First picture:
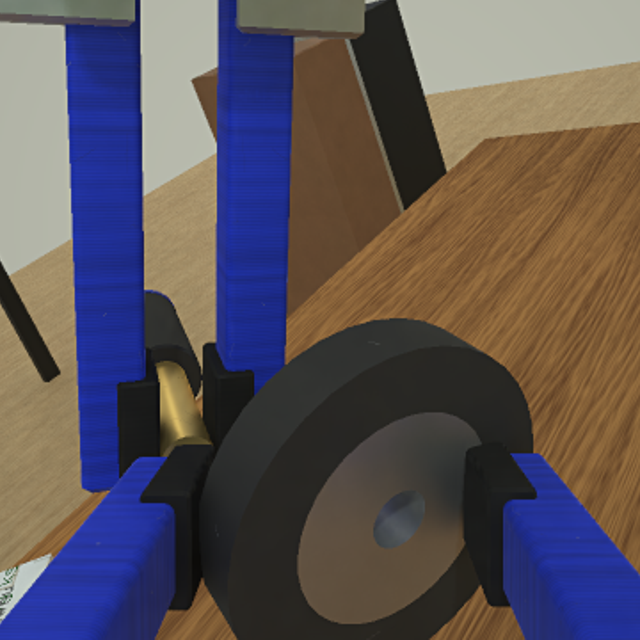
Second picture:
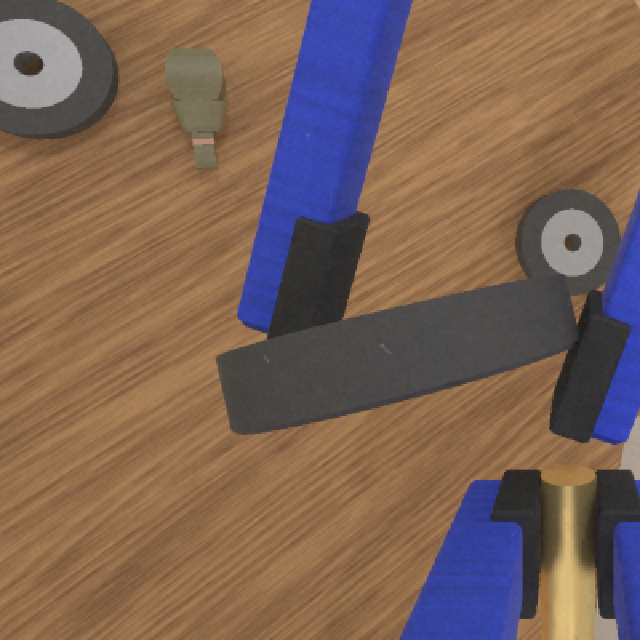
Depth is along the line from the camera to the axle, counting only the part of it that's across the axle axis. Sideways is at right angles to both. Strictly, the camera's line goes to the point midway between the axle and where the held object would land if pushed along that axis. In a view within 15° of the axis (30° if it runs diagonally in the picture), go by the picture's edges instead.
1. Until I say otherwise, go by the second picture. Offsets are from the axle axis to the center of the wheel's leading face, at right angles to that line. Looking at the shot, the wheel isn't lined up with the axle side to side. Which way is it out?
Left
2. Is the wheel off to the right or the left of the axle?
It's off to the left.
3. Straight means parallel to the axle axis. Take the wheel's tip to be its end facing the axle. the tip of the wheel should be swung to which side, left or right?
left
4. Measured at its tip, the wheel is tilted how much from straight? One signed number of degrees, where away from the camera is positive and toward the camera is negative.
-10°
